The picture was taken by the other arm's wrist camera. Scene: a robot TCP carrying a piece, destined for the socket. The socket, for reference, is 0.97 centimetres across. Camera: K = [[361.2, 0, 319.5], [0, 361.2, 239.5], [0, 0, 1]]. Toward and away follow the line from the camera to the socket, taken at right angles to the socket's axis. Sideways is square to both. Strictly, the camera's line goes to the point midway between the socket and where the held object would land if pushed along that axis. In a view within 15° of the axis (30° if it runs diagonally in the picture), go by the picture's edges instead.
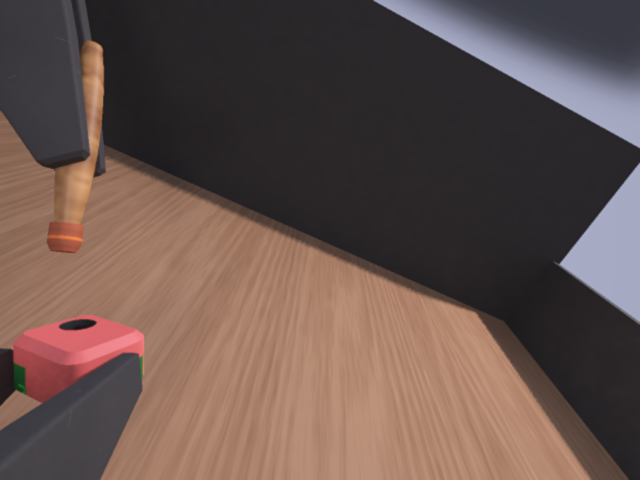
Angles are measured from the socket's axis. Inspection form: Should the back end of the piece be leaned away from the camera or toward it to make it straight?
The back end should be leaned 15° toward the camera.
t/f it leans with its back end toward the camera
false
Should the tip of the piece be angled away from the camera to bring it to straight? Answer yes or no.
yes
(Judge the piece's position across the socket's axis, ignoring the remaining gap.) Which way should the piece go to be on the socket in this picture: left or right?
right
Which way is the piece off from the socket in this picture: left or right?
left
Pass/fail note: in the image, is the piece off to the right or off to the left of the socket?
Off to the left
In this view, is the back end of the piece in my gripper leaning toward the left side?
No
